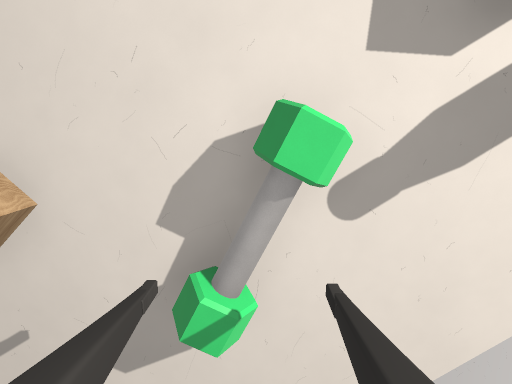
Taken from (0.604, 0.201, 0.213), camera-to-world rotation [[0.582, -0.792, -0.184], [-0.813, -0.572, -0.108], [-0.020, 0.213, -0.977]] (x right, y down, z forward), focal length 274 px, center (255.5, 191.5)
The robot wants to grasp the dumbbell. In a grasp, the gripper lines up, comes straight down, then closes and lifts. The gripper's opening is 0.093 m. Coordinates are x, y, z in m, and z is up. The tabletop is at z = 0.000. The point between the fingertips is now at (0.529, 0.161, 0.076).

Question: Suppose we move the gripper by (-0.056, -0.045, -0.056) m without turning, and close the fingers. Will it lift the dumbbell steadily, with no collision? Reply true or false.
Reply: false

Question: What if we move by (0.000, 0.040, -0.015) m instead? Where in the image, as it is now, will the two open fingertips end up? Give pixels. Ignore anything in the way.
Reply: (109, 236) and (265, 238)

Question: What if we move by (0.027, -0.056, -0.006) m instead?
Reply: (268, 298) and (429, 301)
